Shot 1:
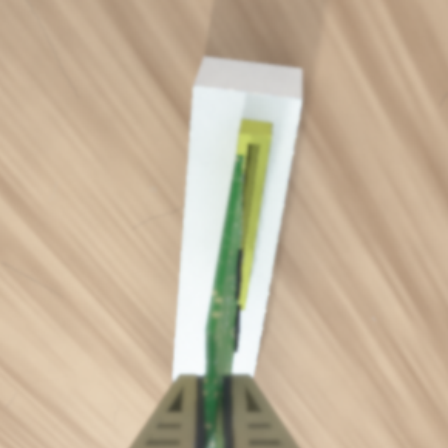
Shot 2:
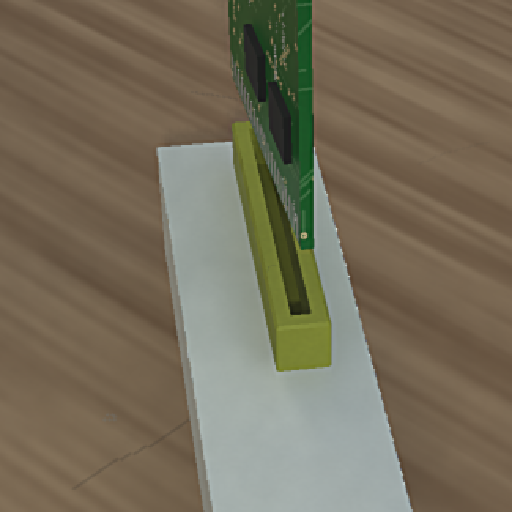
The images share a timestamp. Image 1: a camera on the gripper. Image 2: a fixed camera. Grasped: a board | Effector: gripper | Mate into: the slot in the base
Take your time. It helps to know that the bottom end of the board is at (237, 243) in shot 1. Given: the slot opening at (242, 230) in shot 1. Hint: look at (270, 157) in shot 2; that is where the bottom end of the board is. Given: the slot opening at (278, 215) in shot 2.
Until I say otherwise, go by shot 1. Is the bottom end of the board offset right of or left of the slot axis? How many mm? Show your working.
Leading end at (237, 243), slot at (242, 230)
Gap along the axis ≈ 8.0 mm
Pushed straight in, it lands at (240, 223)
Its miss has a component of 2.8 px left
Scale that way ≈ 4.45 px/mm
Offset = 2.8 / 4.45 = 0.6 mm
Answer: 0.6 mm left
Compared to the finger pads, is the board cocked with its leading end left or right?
Right
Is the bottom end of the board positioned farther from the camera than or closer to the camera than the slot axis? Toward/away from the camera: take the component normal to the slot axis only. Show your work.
Shot 1: leading end at (237, 243), slot at (242, 230)
Shot 2: leading end at (270, 157), slot at (278, 215)
Let g be the gap along the axis, d the offset away from shot 1's camera, and s the offset to the right in shot 1
s ≈ -0.6 mm
In shot 1 it looks 2.8 mm out along the axis: 0.53 g + 0.85 d = 2.8
In shot 2 it looks 7.4 mm out along the axis: 0.82 g - 0.57 d + 0.07 s = 7.4
Solving: g = 7.9 mm, d = -1.6 mm
Answer: Closer
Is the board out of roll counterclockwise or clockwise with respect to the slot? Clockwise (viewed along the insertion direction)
Counterclockwise
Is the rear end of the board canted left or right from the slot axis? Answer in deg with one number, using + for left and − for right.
0
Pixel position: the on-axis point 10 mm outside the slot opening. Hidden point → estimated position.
(238, 255)
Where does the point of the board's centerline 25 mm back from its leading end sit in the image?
(227, 316)
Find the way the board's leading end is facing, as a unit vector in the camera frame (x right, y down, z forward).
[0.10, -0.61, 0.79]
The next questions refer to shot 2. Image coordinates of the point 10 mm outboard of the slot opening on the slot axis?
(276, 150)
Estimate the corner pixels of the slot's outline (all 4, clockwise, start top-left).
(248, 128), (267, 127), (311, 313), (290, 315)
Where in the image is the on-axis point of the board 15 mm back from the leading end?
(267, 54)
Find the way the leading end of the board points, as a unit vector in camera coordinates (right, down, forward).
[-0.05, 0.72, 0.69]
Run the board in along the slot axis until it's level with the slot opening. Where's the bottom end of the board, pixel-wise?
(271, 208)
